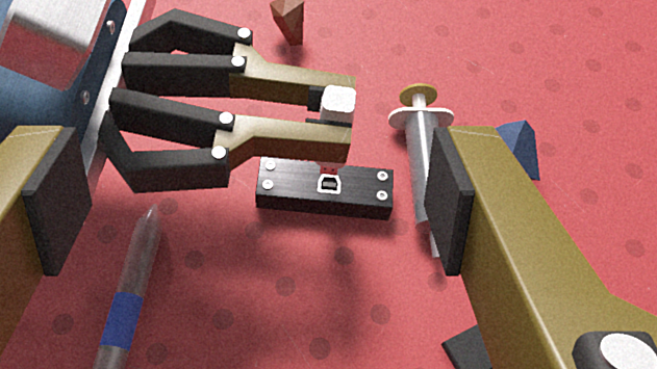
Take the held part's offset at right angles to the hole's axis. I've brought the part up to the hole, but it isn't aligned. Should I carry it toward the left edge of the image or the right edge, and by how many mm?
The right edge, 1.3 mm
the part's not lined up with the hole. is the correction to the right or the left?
to the right
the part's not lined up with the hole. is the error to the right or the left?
to the left
